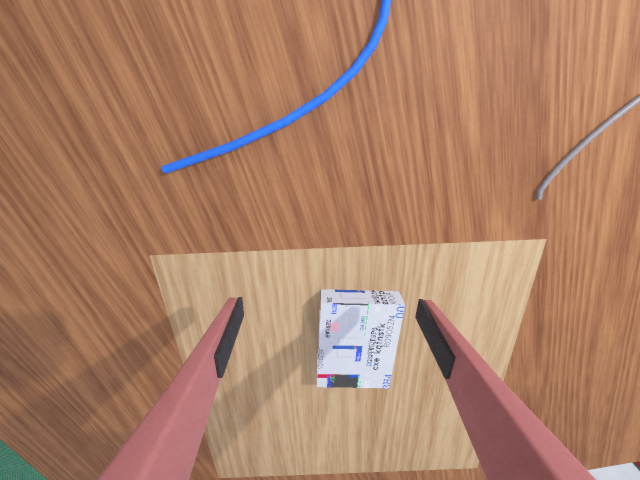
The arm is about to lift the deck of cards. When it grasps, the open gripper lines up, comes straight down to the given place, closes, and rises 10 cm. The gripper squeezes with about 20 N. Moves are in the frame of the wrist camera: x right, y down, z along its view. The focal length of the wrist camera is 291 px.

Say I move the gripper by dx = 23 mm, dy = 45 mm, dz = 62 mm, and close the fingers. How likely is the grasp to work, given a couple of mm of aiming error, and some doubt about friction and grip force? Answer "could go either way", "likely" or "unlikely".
could go either way

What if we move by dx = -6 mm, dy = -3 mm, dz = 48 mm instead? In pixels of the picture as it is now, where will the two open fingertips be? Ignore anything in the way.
[252, 285] and [386, 287]

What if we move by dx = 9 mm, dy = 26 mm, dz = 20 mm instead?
[267, 340] and [420, 341]
